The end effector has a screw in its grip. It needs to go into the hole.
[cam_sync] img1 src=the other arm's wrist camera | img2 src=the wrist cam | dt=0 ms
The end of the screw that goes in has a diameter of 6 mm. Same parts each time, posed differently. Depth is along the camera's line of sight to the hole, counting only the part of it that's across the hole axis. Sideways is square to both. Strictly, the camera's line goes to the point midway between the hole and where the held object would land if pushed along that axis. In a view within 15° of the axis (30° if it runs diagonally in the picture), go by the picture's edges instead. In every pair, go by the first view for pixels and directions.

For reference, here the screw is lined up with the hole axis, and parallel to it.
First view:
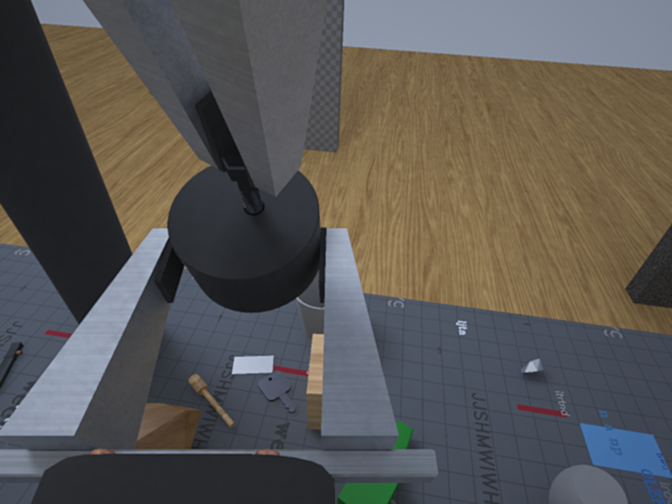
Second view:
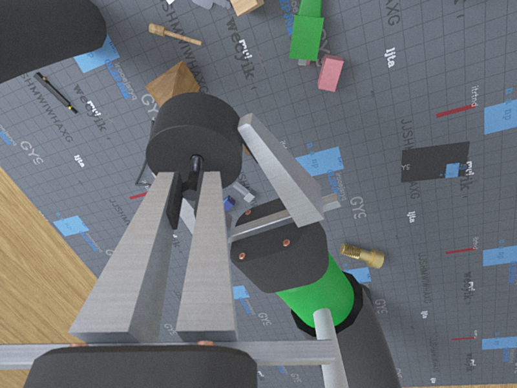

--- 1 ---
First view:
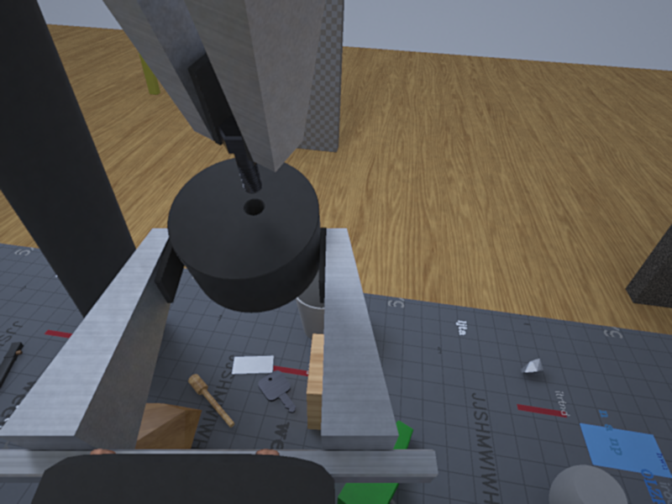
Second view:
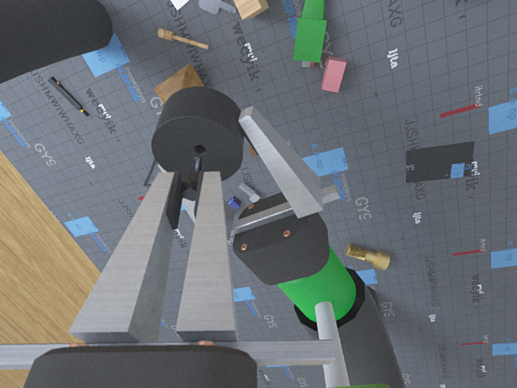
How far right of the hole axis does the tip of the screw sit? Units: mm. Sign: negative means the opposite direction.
1.5

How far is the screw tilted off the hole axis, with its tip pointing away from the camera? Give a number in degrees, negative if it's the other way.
-2

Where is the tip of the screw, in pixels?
(253, 187)

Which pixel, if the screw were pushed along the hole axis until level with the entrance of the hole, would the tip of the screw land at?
(258, 205)

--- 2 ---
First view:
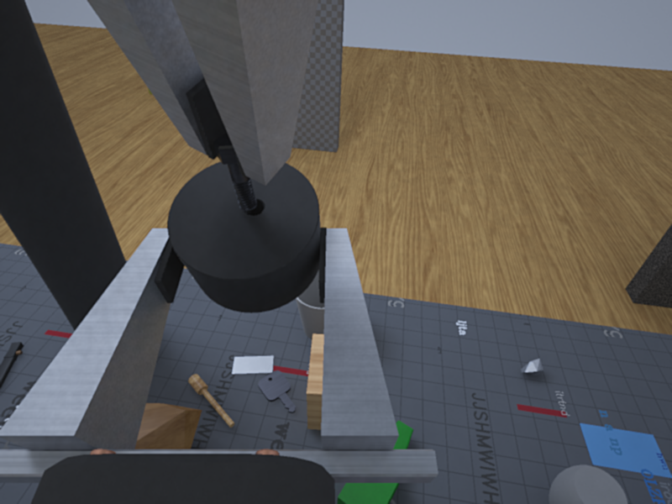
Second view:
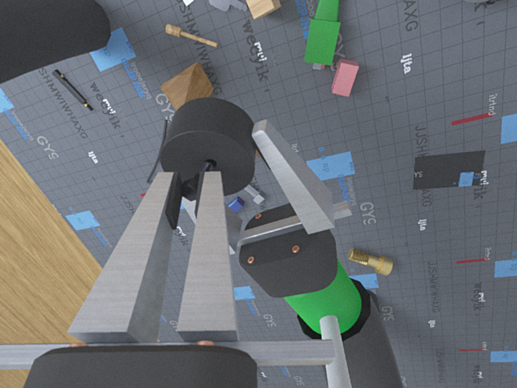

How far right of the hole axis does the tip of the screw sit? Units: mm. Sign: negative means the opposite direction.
-1.7

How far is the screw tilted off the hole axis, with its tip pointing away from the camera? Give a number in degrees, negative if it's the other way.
-18

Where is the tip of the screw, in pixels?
(248, 206)

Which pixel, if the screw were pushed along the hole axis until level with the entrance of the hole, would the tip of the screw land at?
(249, 207)

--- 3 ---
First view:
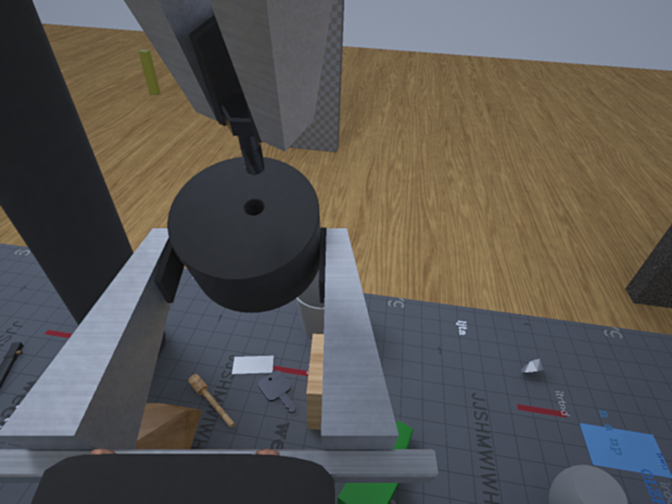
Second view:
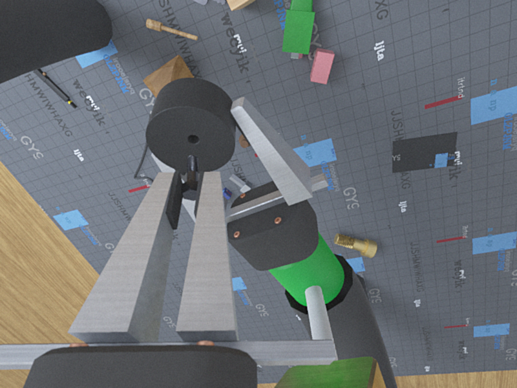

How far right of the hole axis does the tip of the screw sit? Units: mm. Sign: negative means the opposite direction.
3.7

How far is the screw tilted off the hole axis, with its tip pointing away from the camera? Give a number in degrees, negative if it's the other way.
5

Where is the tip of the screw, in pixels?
(255, 167)

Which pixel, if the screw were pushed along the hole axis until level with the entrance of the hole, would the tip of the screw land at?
(264, 204)

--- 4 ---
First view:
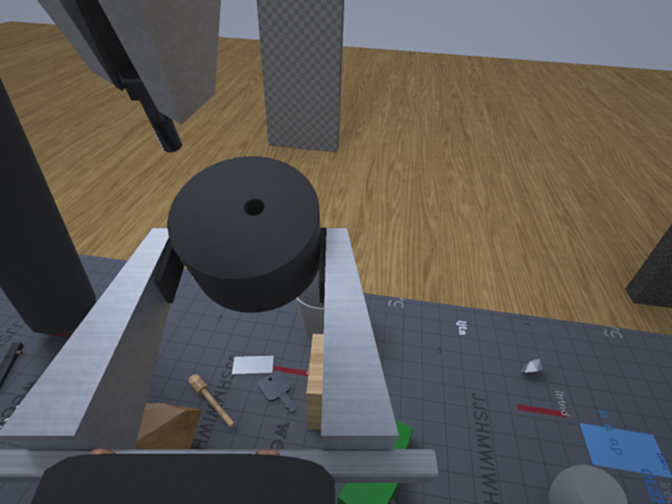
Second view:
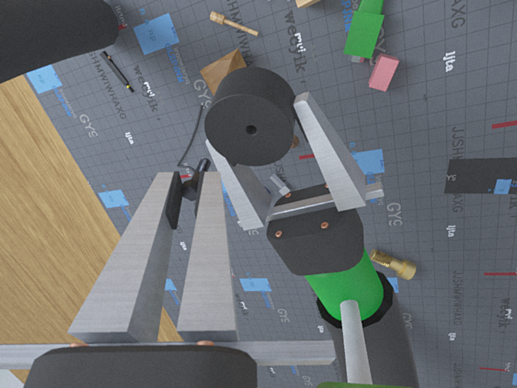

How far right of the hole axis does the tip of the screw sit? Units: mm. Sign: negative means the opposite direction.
-16.6

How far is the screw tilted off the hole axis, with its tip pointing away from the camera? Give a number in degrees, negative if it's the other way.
-5

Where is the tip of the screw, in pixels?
(172, 146)

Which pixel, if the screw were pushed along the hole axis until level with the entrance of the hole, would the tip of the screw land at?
(195, 193)

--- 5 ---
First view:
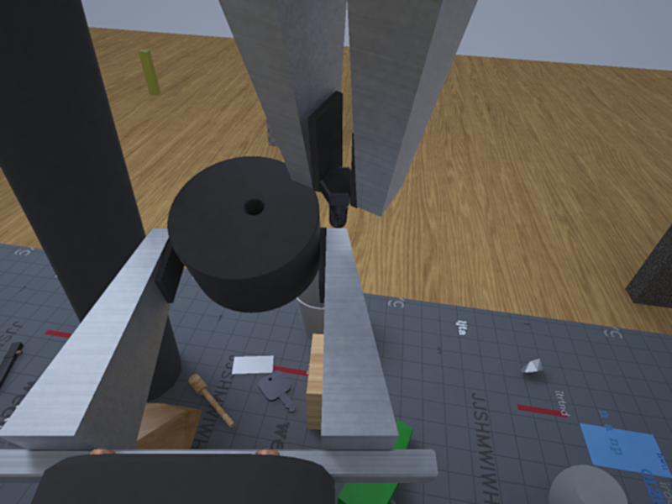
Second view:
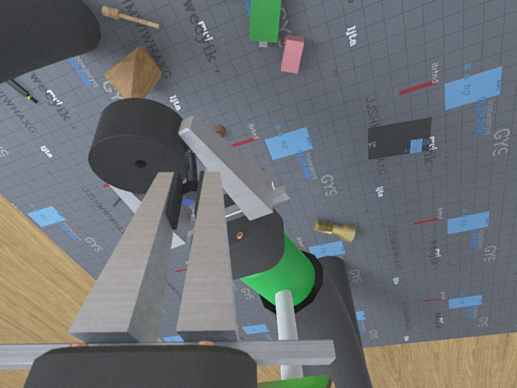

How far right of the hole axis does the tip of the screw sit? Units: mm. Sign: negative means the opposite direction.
26.9

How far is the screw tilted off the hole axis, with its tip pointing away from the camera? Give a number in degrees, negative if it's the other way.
8

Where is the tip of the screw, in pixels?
(337, 220)

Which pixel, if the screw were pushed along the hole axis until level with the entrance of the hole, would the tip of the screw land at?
(337, 224)
